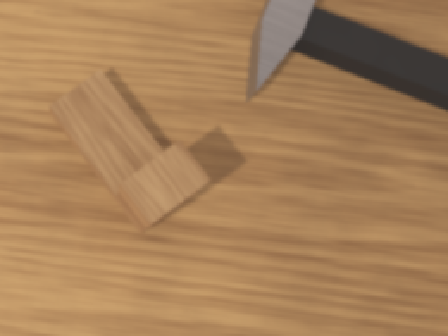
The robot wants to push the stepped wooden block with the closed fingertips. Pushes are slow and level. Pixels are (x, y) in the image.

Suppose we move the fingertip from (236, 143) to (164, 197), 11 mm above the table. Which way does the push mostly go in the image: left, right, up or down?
left

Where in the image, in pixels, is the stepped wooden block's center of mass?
(135, 166)

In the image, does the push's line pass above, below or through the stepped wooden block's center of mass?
Below it

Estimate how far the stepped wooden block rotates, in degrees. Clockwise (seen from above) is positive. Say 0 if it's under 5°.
38
